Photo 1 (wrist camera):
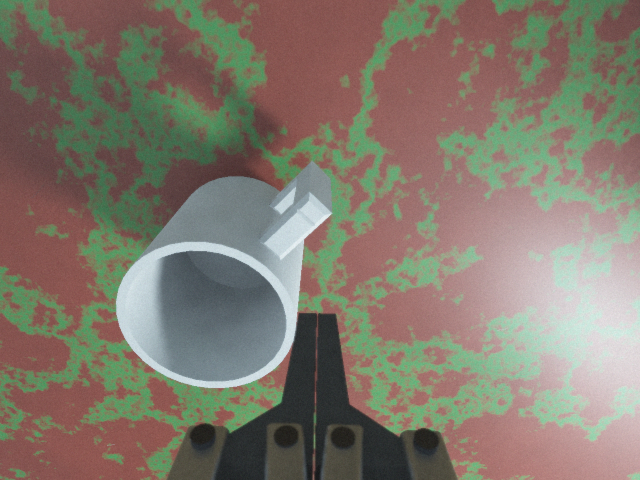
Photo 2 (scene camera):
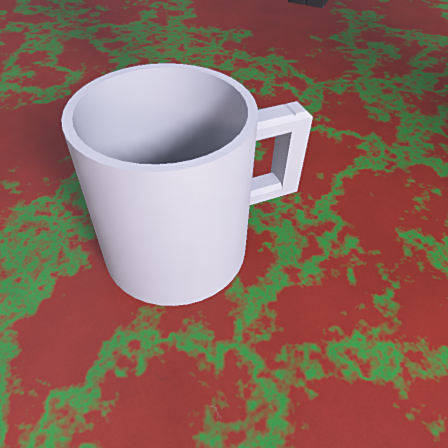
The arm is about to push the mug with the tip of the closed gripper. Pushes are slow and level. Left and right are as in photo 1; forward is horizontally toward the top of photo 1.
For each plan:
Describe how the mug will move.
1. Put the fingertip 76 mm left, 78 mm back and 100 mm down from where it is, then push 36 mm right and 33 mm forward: It slides, and turns counterclockwise by about 25° (seen from above).
